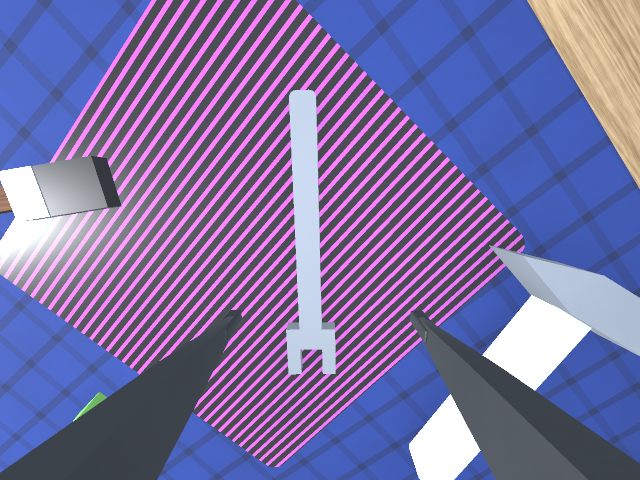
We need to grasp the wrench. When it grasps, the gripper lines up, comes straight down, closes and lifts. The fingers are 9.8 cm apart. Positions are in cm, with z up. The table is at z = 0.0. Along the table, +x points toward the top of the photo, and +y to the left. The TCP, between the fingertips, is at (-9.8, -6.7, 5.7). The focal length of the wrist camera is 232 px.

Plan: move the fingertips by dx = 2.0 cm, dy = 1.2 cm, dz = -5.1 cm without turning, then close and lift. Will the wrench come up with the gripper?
Yes.

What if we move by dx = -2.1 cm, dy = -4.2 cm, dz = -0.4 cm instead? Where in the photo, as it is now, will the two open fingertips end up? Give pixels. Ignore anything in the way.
(313, 343) and (473, 344)

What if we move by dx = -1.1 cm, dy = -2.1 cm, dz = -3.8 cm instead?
(288, 302) and (418, 302)
